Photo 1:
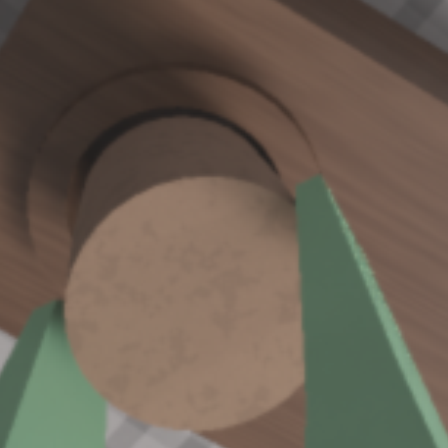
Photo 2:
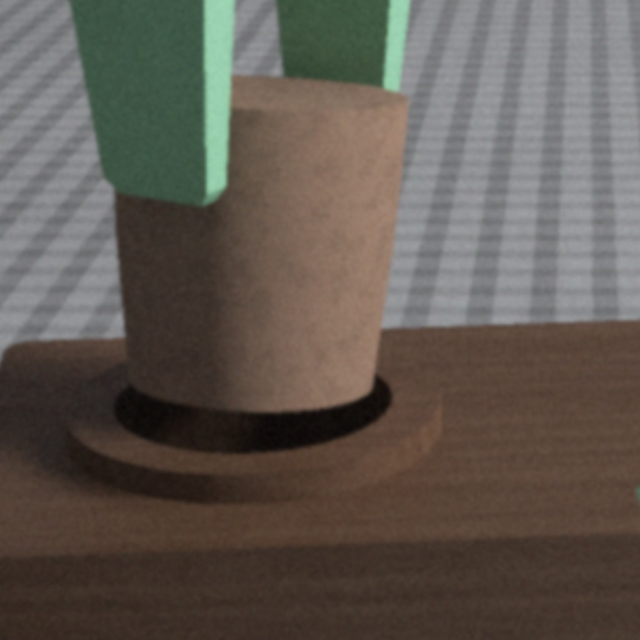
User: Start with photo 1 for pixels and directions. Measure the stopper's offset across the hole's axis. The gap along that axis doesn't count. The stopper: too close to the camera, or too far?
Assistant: Too close
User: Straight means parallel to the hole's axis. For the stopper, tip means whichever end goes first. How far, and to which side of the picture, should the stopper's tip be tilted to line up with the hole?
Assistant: 7° to the right
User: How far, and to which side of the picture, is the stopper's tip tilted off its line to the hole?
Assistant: 7° to the left
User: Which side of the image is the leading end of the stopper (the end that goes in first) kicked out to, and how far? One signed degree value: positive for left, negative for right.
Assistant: 7°
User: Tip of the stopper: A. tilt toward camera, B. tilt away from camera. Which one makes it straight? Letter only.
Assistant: A
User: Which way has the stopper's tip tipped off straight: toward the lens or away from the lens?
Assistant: Away from the lens, by 4°.
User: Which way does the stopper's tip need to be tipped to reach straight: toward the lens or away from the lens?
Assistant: Toward the lens, by 4°.
